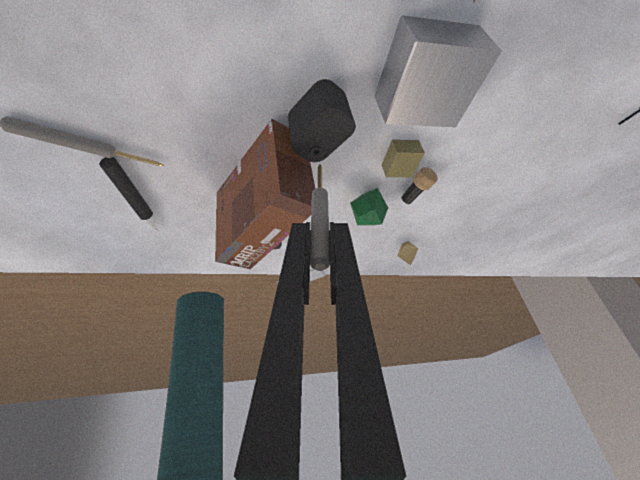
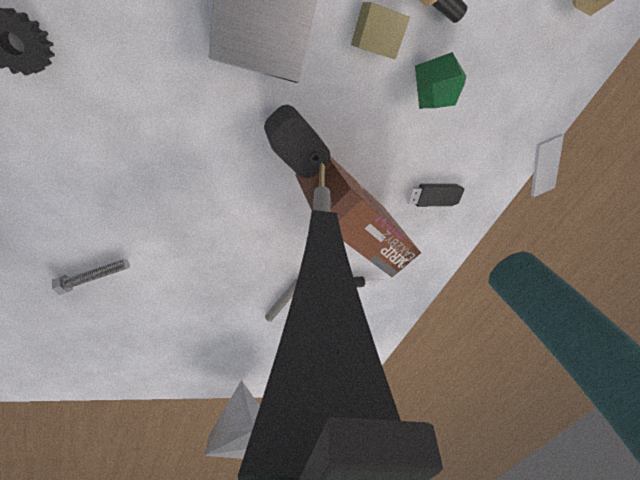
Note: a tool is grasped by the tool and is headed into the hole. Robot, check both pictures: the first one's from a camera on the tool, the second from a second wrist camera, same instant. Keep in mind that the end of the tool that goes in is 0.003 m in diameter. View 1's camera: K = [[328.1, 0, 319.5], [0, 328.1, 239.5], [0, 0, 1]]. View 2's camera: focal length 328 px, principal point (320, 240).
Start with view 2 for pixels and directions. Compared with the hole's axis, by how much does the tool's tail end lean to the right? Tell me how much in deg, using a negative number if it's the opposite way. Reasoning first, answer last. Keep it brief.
Tip at (321, 162)
30 mm back along its center line: (321, 190)
If it were straight, that would be at (336, 184)
The difference has a component of 13.6 px to the left
At about 1.79 px/mm, that's 13.6 / 1.79 = 7.6 mm
Its tail end leans asin(7.6 / 30) = 15° that way, so its tip points to the right
So: -15
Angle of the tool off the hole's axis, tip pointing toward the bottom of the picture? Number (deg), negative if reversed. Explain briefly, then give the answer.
Tip at (321, 162)
30 mm back along its center line: (321, 190)
If it were straight, that would be at (336, 184)
The difference has a component of 5.8 px toward the bottom of the picture
At about 1.66 px/mm, that's 5.8 / 1.66 = 3.5 mm
Its tail end leans asin(3.5 / 30) = 7° that way, so its tip points toward the top of the picture
So: -7
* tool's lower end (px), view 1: (320, 163)
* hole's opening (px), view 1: (316, 152)
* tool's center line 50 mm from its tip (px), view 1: (320, 215)
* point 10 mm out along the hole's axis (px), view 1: (318, 164)
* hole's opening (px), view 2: (316, 158)
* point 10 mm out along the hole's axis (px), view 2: (320, 165)
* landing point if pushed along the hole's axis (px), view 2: (318, 157)
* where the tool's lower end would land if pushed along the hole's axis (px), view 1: (317, 154)
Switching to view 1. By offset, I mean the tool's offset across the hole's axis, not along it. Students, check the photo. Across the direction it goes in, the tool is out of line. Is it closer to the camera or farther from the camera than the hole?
Farther
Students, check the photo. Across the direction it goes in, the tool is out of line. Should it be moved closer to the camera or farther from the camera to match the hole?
Closer
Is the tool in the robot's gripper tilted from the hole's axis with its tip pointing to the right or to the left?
right
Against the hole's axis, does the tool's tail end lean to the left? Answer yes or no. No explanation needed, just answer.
yes
